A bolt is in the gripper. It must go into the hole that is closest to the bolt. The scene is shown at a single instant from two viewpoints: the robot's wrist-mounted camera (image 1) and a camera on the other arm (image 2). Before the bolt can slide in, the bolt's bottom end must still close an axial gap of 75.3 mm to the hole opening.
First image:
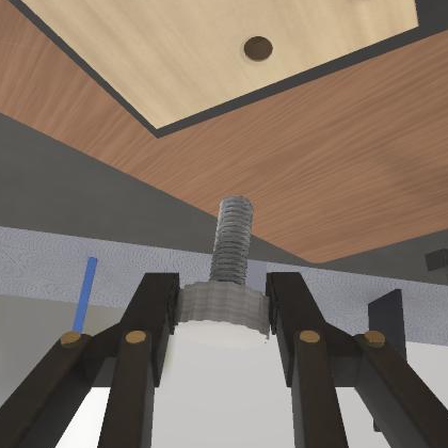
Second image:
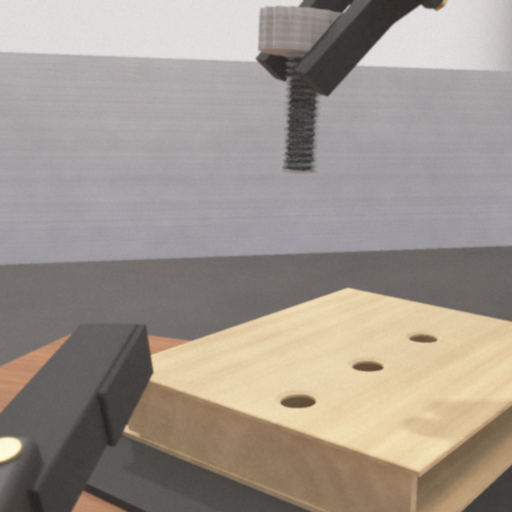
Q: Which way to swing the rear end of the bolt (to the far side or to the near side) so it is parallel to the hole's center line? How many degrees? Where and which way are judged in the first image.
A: Far side, 4.3°

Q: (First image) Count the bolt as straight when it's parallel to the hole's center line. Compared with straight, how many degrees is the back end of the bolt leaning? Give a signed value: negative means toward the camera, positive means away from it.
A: -4.3°

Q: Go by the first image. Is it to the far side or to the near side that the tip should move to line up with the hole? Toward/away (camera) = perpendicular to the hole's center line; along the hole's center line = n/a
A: Far side

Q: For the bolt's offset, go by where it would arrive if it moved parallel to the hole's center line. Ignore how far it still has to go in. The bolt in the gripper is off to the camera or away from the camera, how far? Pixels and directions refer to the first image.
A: To the camera, 1.7 mm.
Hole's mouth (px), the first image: (258, 51)
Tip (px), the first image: (237, 204)
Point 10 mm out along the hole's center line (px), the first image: (256, 68)
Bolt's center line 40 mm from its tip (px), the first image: (223, 313)
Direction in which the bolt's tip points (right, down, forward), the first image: [0.12, -0.90, 0.43]
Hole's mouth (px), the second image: (298, 398)
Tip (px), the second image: (298, 172)
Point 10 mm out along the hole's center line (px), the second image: (298, 371)
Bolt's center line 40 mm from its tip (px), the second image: (306, 38)
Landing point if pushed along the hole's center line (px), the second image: (299, 394)
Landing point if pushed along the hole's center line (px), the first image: (250, 47)
